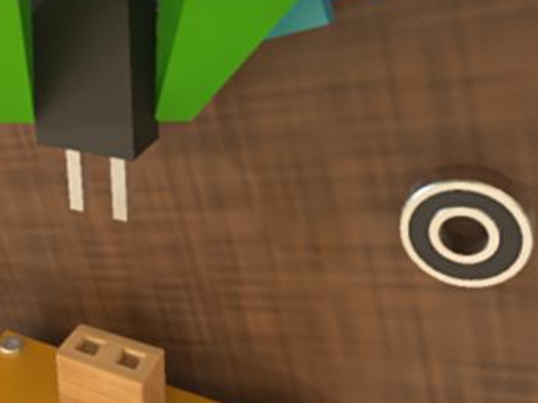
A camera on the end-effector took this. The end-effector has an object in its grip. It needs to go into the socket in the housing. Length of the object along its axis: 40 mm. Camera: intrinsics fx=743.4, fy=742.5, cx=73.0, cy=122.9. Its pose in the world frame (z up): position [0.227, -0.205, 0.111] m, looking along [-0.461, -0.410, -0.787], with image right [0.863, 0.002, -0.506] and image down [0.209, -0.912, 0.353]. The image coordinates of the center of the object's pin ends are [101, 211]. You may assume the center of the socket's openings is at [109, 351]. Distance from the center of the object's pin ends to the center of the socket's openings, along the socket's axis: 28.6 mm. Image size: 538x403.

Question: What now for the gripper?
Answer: It's lined up and straight, so guide it straight in.
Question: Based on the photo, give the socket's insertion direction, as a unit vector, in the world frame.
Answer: [0.07, -1.00, 0.00]
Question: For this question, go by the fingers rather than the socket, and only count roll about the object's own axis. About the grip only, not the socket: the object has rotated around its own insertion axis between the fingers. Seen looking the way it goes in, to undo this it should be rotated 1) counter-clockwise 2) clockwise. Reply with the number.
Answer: 1
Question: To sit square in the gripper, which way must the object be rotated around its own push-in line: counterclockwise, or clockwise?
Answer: It must be rotated counterclockwise, by 31 degrees.
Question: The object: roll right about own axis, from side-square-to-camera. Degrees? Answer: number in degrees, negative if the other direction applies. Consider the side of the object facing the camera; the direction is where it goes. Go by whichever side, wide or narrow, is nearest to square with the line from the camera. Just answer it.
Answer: -30
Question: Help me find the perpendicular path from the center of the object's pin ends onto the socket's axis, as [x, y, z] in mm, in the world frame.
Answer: [-0.1, 0.0, -0.3]
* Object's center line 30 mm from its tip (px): [91, 33]
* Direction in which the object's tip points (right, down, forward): [0.07, 0.92, 0.38]
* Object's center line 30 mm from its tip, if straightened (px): [92, 33]
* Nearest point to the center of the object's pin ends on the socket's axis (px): [102, 210]
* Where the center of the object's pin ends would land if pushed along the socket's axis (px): [109, 353]
